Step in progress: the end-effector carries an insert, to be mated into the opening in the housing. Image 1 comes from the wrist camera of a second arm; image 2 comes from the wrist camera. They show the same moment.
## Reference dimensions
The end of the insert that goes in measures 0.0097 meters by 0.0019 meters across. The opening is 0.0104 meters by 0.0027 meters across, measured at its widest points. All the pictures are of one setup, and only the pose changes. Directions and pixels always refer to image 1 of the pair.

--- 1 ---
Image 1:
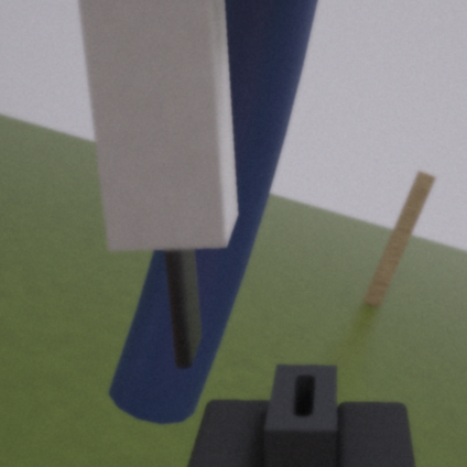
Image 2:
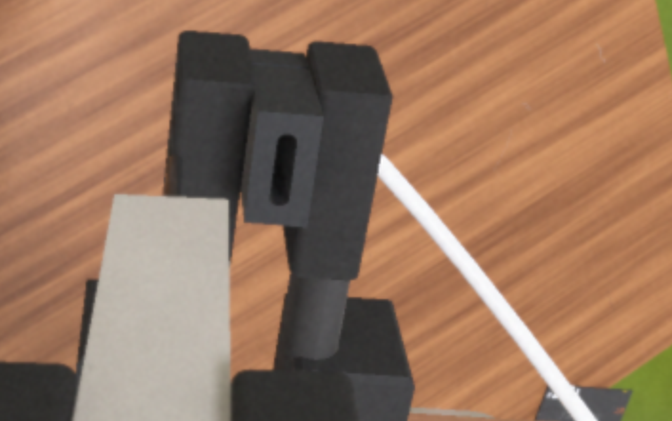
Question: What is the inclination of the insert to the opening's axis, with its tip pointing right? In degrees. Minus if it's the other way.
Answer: 2

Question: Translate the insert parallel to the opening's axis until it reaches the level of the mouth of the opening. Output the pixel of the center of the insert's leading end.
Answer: x=191, y=395

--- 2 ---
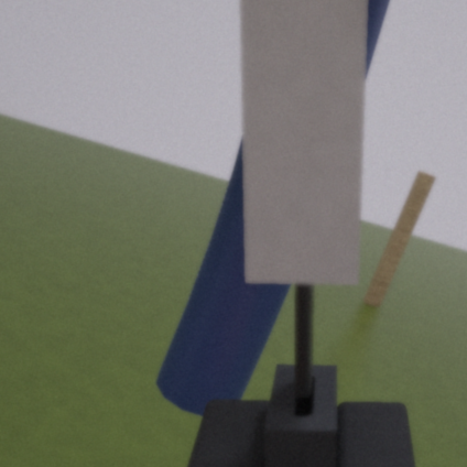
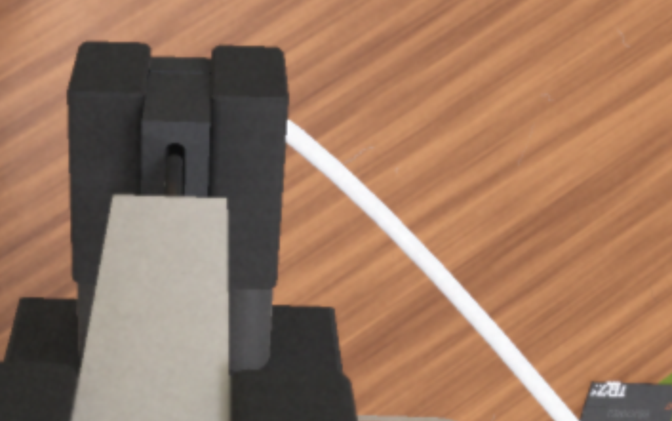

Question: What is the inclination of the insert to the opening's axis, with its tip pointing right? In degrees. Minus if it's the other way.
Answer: 0

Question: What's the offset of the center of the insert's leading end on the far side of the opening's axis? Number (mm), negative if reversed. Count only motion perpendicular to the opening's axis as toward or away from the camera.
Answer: 0.0

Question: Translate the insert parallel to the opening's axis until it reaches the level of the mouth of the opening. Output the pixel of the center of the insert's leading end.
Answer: x=304, y=394

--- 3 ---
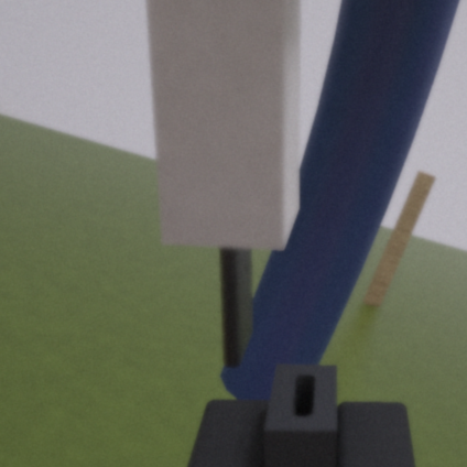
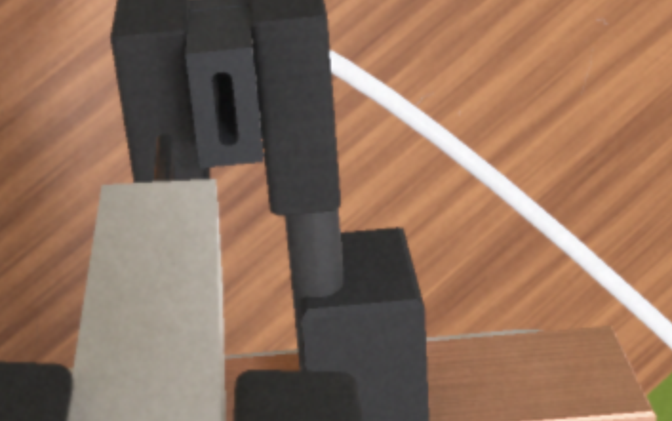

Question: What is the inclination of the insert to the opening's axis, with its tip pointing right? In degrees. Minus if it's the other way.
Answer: 0

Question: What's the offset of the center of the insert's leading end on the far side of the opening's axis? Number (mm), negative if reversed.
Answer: -2.7

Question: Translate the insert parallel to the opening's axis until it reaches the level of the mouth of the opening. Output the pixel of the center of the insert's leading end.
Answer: x=240, y=408

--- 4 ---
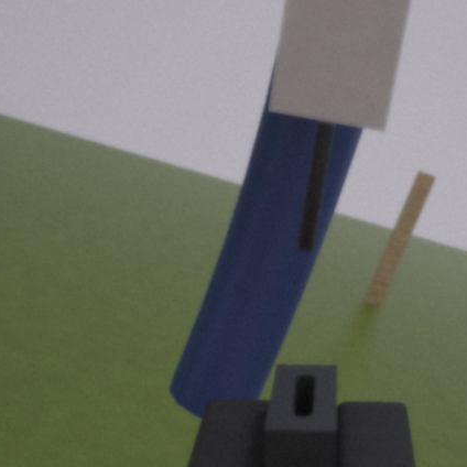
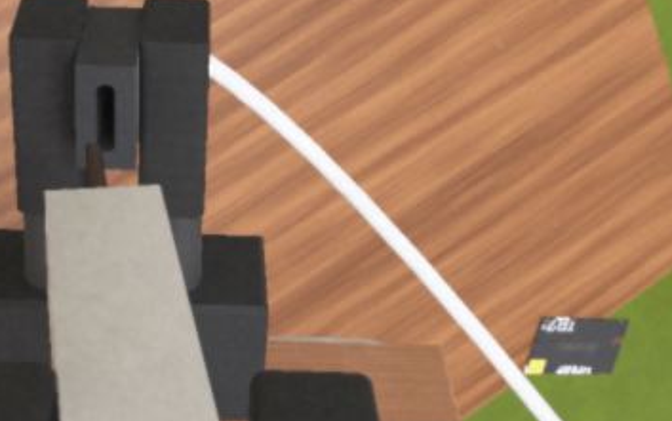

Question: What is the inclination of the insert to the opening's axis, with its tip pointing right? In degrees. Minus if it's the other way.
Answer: -9

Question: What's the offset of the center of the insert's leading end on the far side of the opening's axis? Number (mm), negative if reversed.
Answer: 2.0

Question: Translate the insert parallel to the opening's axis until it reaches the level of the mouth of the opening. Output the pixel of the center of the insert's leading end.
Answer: x=304, y=386

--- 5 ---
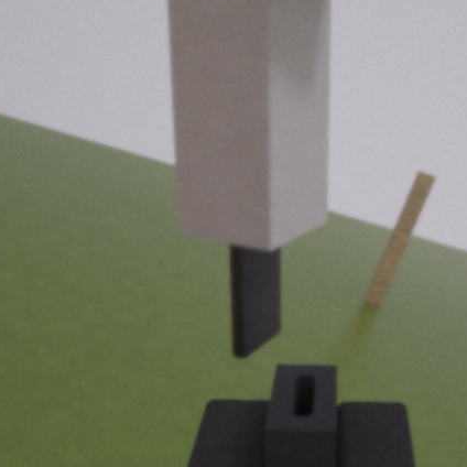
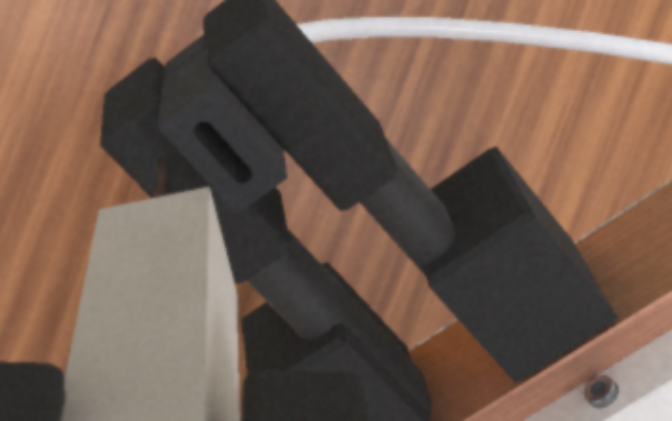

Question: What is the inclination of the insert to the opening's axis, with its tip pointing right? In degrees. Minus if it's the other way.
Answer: 0

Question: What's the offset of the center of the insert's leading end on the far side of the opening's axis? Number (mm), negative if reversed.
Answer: 2.8

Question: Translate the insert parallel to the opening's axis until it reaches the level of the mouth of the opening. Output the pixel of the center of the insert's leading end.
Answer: x=258, y=385
